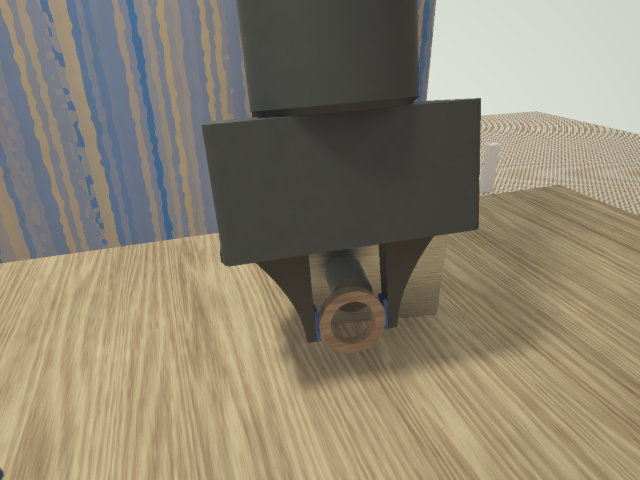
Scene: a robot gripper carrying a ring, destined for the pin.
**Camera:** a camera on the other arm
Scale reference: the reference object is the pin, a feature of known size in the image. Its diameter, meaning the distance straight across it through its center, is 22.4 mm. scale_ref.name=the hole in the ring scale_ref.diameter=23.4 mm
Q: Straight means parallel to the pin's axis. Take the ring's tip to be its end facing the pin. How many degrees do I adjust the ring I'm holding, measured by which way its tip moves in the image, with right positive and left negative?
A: 6°
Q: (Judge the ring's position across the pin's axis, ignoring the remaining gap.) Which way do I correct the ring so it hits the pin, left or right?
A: right
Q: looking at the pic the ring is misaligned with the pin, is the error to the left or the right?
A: to the left
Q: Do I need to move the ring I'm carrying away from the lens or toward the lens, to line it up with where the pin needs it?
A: I need to move it toward the lens.
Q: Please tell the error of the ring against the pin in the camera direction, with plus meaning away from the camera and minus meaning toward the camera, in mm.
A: +2.8 mm
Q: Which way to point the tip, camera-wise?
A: Toward the camera.
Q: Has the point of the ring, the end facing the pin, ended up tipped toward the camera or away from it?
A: Away from it
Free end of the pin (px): (352, 295)
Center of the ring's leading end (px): (349, 316)
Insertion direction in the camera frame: [-0.15, -0.43, 0.89]
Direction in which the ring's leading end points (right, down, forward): [-0.20, -0.27, 0.94]
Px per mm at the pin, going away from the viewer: 1.5
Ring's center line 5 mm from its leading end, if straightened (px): (351, 322)
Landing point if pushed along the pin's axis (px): (344, 302)
